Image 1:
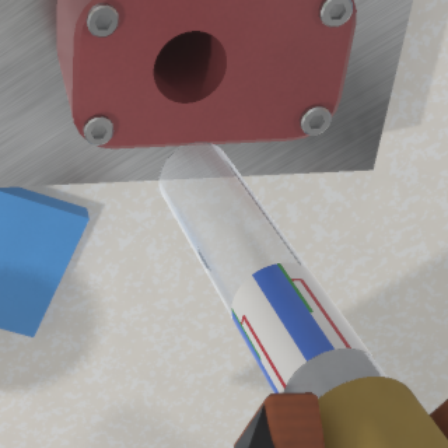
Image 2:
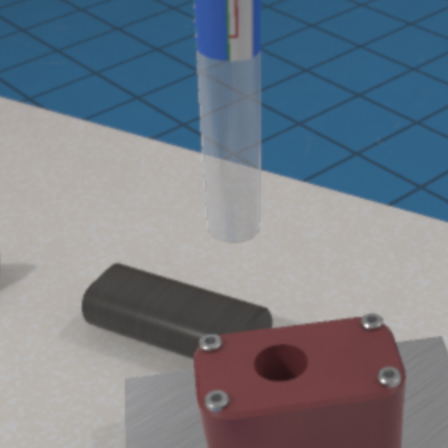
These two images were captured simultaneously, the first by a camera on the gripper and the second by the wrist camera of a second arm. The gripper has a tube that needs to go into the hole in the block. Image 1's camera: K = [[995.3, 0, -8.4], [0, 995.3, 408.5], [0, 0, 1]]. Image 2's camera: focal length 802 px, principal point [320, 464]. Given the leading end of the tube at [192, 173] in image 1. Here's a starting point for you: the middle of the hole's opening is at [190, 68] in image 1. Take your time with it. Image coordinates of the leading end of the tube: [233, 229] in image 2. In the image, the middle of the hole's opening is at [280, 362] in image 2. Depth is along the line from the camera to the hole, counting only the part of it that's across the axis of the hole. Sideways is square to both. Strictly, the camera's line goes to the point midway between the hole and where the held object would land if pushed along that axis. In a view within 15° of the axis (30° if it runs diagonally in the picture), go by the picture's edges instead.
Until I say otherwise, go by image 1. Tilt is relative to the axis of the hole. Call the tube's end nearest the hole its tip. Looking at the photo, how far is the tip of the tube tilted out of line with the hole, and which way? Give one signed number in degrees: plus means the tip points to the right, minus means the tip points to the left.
-5°
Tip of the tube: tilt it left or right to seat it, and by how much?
Right by 5°
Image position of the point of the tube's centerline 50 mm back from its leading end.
[300, 340]
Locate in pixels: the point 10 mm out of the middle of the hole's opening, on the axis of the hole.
[199, 87]
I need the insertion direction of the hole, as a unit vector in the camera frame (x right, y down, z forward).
[-0.04, -0.64, 0.77]
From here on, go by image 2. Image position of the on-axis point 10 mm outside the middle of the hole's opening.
[278, 335]
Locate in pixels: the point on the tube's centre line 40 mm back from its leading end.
[228, 49]
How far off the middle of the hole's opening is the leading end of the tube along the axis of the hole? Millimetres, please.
44.4 mm
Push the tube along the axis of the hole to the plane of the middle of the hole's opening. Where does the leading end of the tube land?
[252, 368]
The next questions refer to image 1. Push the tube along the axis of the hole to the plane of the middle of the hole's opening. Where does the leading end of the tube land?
[150, 74]
